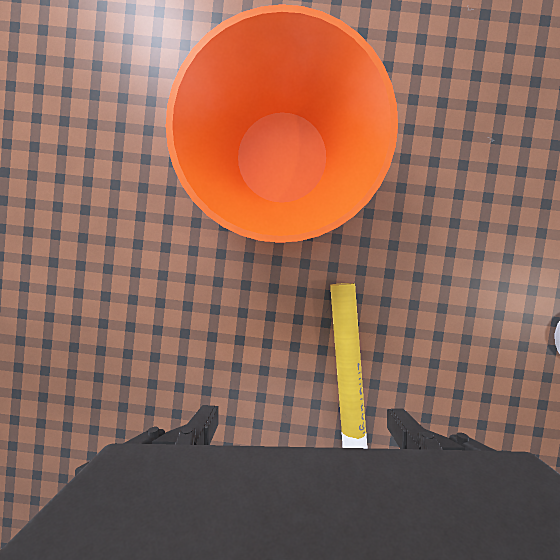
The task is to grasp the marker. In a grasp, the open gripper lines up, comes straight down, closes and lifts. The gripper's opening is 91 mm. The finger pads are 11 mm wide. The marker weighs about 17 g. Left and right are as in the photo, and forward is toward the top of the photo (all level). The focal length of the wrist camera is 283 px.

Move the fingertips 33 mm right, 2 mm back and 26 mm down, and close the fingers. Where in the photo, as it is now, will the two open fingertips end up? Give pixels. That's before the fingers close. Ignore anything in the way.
(279, 397) and (424, 399)

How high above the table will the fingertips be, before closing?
19 mm

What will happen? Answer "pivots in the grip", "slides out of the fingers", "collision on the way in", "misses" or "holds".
misses

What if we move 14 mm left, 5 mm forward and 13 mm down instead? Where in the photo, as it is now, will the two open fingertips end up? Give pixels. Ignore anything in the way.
(200, 395) and (354, 398)

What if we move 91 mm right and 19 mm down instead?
(376, 400) and (529, 402)

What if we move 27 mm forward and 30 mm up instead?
(201, 389) and (412, 393)

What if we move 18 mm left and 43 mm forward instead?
(185, 336) and (354, 338)

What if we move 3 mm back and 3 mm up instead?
(217, 422) and (388, 425)

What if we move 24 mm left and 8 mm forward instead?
(175, 399) and (342, 402)
